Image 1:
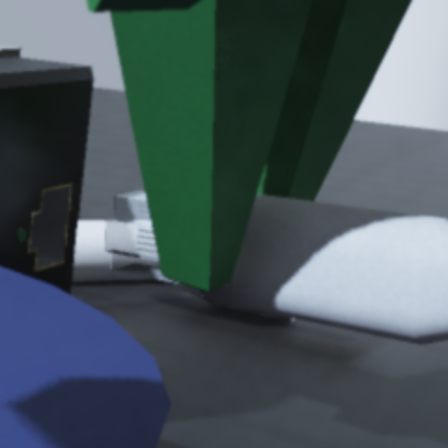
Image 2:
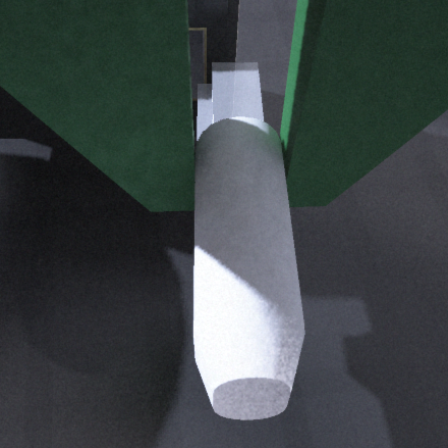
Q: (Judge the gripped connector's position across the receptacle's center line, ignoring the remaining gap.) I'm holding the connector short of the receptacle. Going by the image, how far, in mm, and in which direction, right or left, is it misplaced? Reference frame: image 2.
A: 8.0 mm, right

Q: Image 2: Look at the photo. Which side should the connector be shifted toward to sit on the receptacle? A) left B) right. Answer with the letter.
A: A

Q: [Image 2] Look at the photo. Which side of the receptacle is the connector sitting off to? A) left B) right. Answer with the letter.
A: B

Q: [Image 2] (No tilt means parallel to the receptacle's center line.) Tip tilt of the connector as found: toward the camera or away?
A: As found, the tip is tilted 4° away from the camera.

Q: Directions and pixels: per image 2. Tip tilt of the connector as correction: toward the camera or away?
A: As correction, the tip should be tilted 4° toward the camera.
